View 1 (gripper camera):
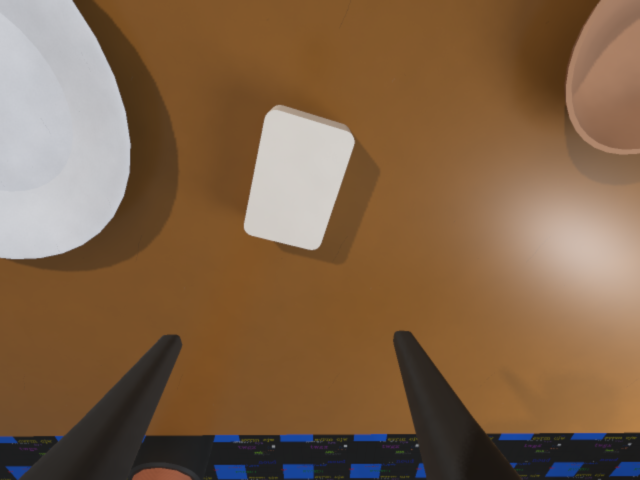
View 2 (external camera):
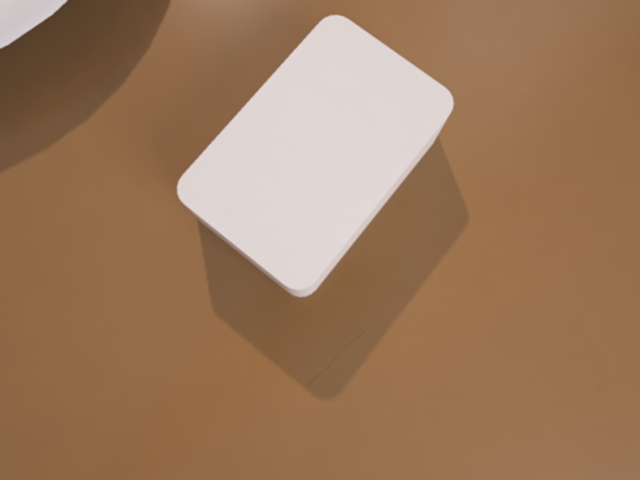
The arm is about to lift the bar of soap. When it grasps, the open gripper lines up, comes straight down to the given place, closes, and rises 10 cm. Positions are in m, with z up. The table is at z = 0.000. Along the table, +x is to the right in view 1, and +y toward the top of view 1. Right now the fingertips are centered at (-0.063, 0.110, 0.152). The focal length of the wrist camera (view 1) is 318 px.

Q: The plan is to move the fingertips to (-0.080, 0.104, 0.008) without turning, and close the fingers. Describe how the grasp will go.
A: A finger hits the bar of soap on the way in.

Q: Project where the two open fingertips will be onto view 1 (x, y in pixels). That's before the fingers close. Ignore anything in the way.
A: (235, 191) and (326, 189)

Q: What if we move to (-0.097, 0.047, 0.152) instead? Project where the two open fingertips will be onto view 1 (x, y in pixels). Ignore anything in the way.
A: (130, 455) and (292, 453)

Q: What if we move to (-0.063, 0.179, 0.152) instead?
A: (105, 82) and (433, 77)

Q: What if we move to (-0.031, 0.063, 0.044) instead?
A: (303, 268) and (398, 266)

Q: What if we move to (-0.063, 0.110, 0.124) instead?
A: (208, 284) and (377, 282)

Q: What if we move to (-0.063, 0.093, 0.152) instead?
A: (191, 376) and (387, 373)

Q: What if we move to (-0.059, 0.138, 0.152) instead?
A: (176, 262) and (423, 259)

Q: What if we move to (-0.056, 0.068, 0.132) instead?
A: (236, 376) and (388, 374)

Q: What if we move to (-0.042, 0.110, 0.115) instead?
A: (267, 271) and (426, 269)
